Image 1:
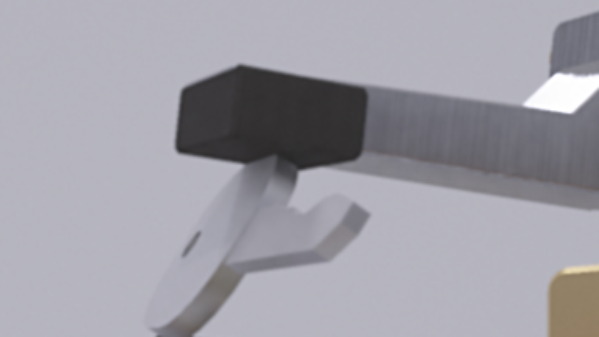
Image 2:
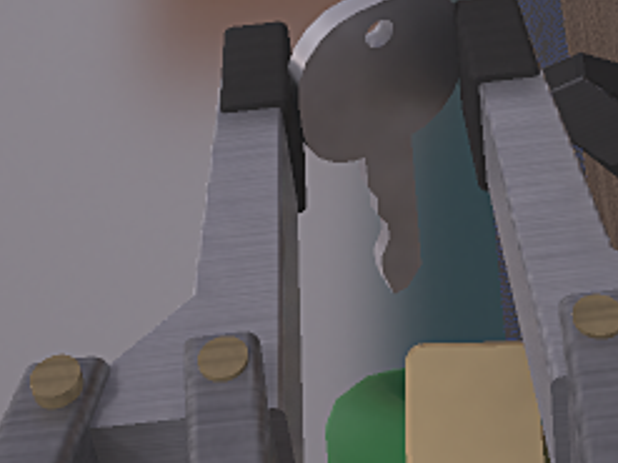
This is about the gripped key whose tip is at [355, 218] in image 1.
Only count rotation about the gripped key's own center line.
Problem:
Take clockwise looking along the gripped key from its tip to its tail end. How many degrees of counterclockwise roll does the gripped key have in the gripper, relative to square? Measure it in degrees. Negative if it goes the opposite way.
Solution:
-27
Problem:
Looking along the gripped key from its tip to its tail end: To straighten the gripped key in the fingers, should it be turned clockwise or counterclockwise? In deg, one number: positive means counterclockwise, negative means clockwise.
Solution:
27
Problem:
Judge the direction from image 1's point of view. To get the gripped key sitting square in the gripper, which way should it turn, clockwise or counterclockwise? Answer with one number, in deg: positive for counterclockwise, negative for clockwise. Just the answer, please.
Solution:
27
